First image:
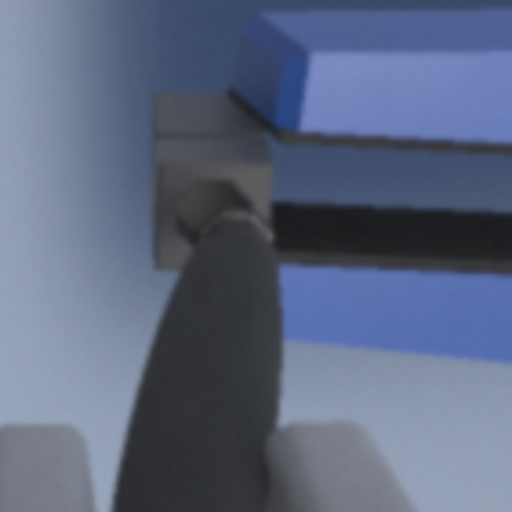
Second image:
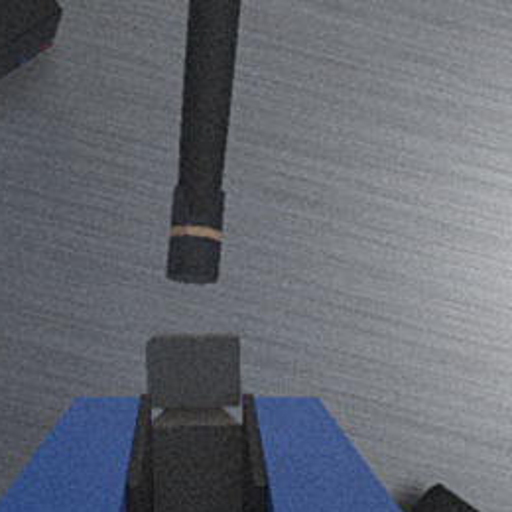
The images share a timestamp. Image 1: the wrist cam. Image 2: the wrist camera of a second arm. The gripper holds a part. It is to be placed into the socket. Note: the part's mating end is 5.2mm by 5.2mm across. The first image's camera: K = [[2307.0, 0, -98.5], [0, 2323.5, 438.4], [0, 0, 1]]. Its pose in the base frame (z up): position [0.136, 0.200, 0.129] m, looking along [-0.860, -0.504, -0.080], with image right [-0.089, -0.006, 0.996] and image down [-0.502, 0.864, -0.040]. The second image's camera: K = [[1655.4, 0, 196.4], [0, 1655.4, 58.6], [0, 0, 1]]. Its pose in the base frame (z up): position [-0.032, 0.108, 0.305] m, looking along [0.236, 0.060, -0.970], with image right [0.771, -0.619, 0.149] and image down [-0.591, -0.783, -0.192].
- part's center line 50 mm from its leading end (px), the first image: (204, 416)
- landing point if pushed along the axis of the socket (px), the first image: (233, 218)
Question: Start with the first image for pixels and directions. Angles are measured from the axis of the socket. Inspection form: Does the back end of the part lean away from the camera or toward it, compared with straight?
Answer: The back end leans 7° toward the camera.
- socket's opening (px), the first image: (212, 218)
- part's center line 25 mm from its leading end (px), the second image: (211, 43)
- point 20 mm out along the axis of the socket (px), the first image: (224, 302)
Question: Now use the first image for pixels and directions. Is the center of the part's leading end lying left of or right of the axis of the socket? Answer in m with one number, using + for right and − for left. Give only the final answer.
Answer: 0.002
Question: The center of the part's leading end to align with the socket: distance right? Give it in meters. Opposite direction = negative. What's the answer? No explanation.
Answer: -0.002
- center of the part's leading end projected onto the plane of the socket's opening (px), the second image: (192, 334)
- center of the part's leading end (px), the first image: (237, 240)
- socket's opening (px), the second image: (191, 335)
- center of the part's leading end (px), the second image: (191, 279)
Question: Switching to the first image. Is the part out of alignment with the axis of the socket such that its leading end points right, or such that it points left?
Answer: right
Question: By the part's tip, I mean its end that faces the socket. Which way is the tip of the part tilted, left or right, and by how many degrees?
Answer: Right, 4 degrees
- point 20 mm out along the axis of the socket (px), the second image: (187, 138)
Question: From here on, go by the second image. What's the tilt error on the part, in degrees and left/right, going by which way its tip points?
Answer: 6° left
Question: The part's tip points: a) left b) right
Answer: a
